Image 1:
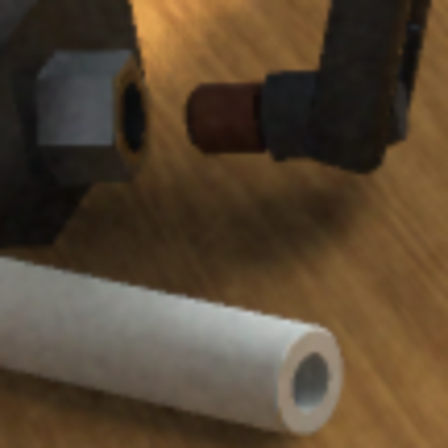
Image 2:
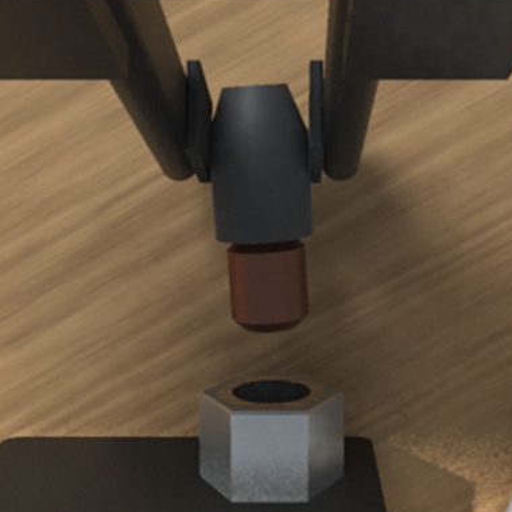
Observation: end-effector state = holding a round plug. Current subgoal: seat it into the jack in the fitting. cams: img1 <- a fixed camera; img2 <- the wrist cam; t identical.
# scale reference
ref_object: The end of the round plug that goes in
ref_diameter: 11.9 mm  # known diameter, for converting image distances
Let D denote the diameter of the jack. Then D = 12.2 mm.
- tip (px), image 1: [191, 120]
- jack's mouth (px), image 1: [133, 117]
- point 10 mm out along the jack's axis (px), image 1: [189, 116]
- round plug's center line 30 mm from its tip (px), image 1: [365, 112]
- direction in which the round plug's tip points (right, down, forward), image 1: [-1.00, 0.03, 0.08]
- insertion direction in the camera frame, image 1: [-0.99, -0.01, 0.13]
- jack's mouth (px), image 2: [271, 391]
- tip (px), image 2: [271, 325]
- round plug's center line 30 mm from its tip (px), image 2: [257, 129]
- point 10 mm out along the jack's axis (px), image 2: [271, 328]
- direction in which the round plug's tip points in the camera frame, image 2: [0.06, 0.99, 0.14]
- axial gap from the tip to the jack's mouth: 10.2 mm
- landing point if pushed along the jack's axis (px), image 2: [271, 390]
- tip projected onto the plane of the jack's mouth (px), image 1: [133, 120]
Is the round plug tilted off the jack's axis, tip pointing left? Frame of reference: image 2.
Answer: no
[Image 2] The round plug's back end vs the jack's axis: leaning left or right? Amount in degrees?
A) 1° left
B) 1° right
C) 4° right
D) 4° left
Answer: D
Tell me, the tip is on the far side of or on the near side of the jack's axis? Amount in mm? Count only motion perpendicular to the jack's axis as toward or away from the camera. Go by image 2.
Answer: far side, 0.7 mm
